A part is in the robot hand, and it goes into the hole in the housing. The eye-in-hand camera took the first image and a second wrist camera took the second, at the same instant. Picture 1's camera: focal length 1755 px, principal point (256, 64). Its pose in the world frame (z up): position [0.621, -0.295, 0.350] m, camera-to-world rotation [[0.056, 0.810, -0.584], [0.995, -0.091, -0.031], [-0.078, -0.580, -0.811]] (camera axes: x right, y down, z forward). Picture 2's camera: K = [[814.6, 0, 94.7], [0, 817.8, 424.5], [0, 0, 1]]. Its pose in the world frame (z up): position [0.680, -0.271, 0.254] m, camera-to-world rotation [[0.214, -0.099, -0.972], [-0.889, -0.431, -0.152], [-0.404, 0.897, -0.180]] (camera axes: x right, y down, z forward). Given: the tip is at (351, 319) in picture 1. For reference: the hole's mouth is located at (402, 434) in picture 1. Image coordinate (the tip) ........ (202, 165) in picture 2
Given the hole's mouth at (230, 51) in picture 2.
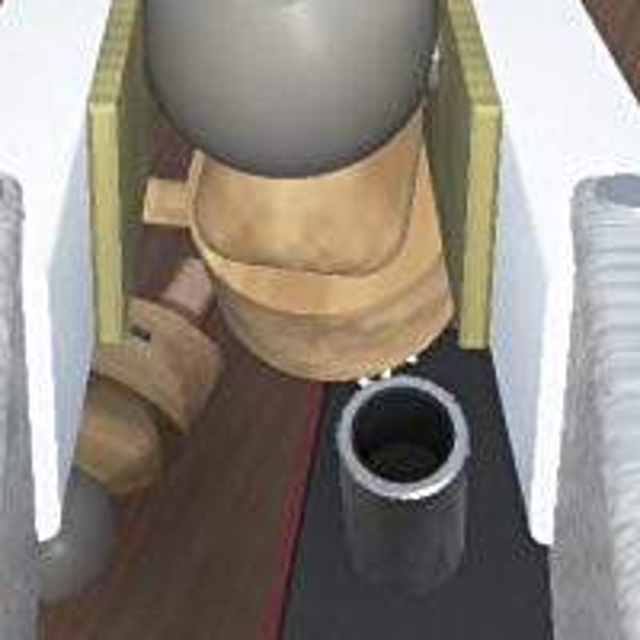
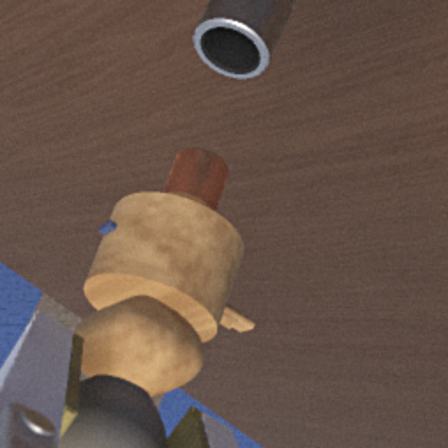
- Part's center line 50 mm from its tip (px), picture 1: (305, 107)
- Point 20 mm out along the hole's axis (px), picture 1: (400, 363)
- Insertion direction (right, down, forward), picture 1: [0.08, 0.58, 0.81]
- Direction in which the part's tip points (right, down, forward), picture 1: [0.13, 0.51, 0.85]
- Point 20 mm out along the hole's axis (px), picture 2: (192, 133)
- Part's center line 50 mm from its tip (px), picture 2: (123, 383)
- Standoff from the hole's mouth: 22.2 mm
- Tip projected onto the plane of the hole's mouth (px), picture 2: (242, 76)
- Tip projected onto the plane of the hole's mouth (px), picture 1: (357, 401)
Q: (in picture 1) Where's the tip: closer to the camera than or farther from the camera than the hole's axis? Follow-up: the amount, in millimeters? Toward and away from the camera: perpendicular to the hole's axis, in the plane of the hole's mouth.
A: Farther, 4.6 mm
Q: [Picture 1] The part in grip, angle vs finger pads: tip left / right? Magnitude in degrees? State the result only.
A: Right, 7°
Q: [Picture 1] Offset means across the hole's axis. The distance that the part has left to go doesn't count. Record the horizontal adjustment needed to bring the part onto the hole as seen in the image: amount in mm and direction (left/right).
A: 5.5 mm right
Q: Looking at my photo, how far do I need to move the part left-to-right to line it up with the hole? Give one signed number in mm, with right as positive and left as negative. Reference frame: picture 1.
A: +5.5 mm
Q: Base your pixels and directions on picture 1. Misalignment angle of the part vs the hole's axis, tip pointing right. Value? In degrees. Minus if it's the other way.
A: 3
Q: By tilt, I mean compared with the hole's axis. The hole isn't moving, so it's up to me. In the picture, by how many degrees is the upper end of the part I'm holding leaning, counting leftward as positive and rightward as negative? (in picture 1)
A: 3°
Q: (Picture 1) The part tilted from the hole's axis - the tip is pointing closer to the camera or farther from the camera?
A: Farther
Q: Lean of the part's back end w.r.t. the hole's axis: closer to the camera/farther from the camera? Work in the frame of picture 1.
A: Closer
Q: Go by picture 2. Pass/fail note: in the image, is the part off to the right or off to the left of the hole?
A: Off to the right
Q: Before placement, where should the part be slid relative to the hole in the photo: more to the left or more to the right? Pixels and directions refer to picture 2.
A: It should be slid more to the left.
